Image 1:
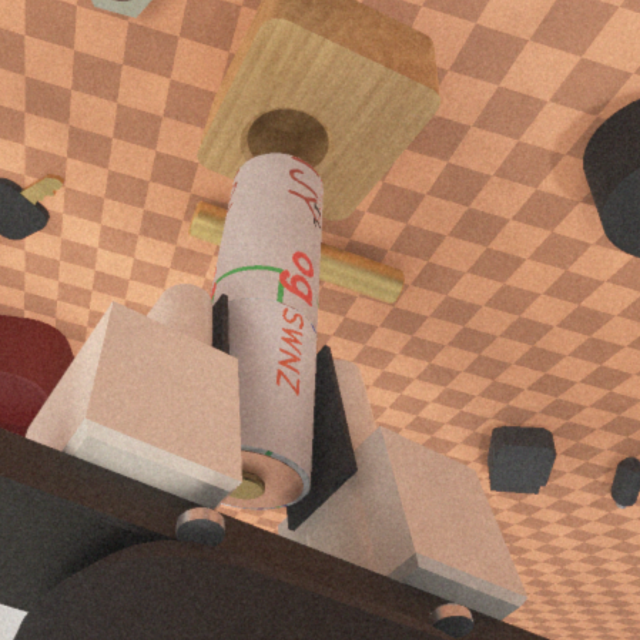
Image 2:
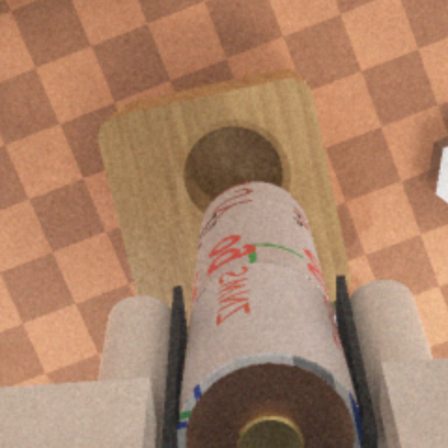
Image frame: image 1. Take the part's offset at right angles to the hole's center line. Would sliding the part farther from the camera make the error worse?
No
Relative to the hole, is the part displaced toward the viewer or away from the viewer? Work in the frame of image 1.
Toward the viewer
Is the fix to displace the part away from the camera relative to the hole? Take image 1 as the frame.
Yes
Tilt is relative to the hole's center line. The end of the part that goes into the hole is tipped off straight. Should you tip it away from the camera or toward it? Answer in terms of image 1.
toward
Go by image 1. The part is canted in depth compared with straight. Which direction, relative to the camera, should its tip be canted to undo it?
Toward the camera
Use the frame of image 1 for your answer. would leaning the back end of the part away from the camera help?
yes
